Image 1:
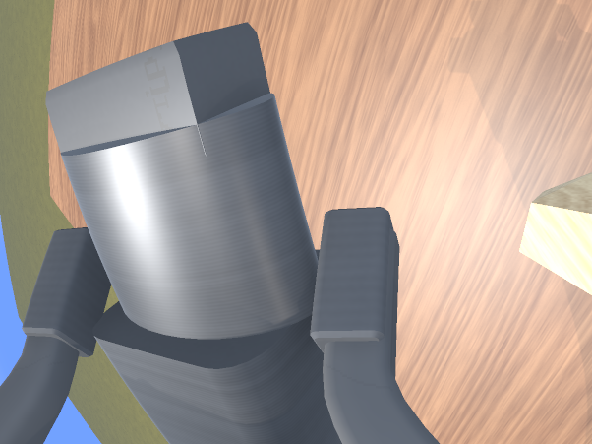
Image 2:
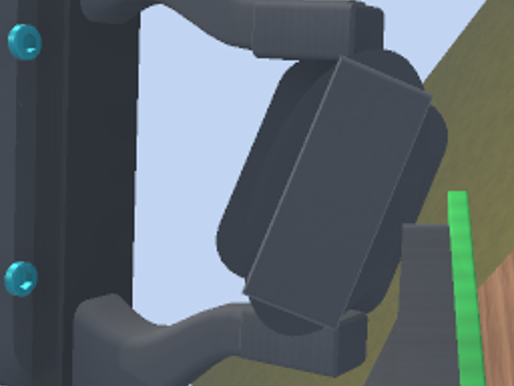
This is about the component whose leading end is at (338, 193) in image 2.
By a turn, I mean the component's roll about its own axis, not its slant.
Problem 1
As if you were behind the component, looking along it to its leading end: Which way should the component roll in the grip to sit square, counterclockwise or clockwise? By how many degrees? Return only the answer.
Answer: Clockwise, 19.8°

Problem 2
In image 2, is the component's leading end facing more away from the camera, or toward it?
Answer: Toward

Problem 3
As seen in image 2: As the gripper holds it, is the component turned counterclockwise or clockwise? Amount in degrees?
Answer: Clockwise, 19.8°
